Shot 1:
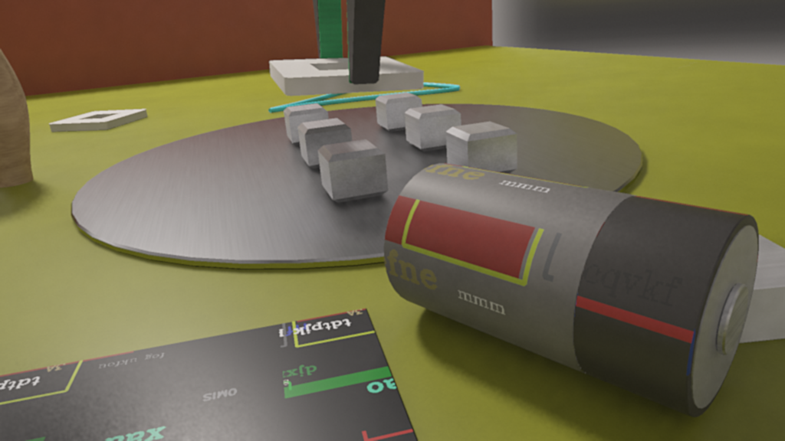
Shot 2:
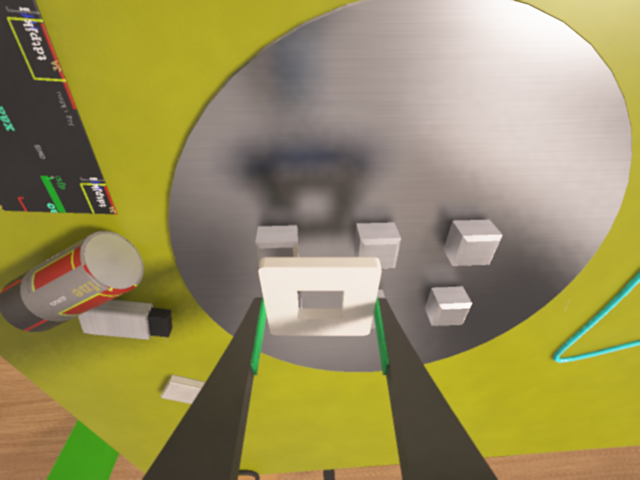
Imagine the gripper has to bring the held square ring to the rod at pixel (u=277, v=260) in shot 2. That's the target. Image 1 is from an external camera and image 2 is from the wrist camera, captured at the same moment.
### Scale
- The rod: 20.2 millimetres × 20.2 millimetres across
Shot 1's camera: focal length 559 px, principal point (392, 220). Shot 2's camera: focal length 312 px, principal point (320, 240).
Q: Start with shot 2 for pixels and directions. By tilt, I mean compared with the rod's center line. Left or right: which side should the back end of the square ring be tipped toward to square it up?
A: Right
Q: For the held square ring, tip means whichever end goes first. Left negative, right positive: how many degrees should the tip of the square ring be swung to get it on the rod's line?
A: -3°
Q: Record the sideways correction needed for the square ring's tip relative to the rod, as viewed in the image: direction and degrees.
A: Left, 3°
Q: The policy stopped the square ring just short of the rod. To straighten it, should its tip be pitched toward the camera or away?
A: Its tip should be pitched away from the camera.
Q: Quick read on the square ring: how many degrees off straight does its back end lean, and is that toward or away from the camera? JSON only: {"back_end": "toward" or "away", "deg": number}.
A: {"back_end": "away", "deg": 4}
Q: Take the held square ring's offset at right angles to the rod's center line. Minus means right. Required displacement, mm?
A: 20.5 mm
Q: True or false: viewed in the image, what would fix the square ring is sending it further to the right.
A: False
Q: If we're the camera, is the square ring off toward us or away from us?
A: away from us
